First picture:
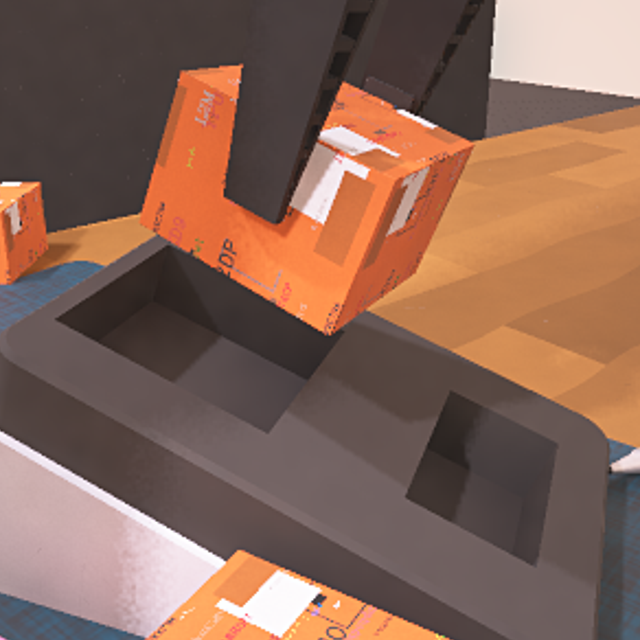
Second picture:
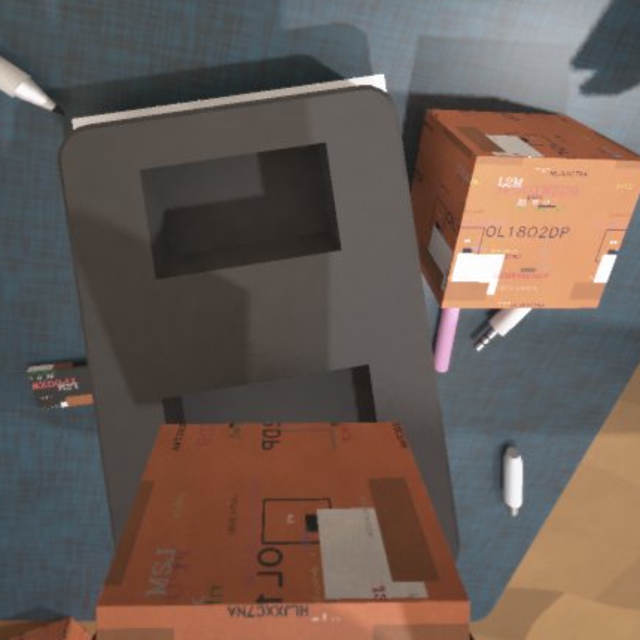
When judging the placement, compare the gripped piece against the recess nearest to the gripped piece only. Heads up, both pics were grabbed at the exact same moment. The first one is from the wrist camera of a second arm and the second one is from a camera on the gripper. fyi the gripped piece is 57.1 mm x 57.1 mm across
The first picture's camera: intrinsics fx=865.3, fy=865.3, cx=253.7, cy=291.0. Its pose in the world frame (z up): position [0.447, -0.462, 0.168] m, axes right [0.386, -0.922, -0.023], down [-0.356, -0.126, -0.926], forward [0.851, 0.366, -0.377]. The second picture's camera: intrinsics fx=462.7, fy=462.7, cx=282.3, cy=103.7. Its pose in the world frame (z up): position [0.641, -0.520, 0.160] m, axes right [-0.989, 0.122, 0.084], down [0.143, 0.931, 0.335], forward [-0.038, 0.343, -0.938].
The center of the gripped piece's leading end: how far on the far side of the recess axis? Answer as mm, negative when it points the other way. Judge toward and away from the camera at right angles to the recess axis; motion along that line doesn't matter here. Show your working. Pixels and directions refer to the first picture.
The first picture: leading end at (285, 249), recess at (211, 326)
The second picture: leading end at (281, 542), recess at (281, 484)
Let g be the gap along the axis, d the offset away from the first picture's camera, and s the offset to the right in the first picture
s ≈ 12.4 mm
In the first picture it looks 25.6 mm out along the axis: 0.85 g + 0.53 d - 0.02 s = 25.6
In the second picture it looks -0.6 mm across the axis (right is positive): -0.94 d - 0.35 s = -0.6
Solving: g = 32.9 mm, d = -4.0 mm
Answer: -4.0

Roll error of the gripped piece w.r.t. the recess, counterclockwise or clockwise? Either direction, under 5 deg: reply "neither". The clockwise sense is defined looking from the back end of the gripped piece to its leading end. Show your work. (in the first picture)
Across its leading end, its midline runs from (201, 202) to (376, 301)
Matched to the recess, that would run from (193, 205) to (381, 296)
So it's rolled about 8° clockwise
Answer: clockwise
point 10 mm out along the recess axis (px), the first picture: (221, 297)
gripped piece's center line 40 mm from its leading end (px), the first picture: (337, 111)
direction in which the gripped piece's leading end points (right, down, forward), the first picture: [-0.31, 0.83, 0.46]
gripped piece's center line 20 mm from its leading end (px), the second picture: (282, 638)
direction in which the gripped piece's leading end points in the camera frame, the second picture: [-0.01, 0.00, 1.00]
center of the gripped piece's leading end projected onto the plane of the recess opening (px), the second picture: (277, 442)
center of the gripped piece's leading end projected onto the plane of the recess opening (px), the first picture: (249, 347)
